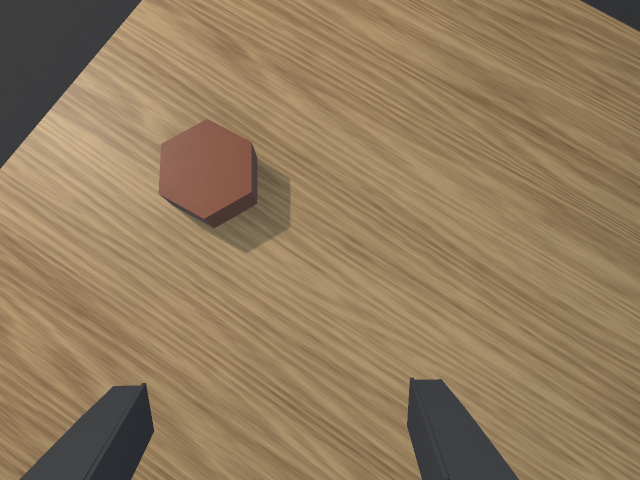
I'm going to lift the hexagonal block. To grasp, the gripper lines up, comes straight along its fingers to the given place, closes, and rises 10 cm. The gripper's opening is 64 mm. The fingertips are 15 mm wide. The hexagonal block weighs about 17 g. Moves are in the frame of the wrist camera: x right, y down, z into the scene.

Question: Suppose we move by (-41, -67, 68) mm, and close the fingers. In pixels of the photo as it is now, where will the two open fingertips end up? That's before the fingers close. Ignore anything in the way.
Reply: (116, 177) and (274, 175)

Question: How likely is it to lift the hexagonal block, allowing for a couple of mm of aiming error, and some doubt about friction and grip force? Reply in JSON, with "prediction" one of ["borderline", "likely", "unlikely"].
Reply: {"prediction": "likely"}
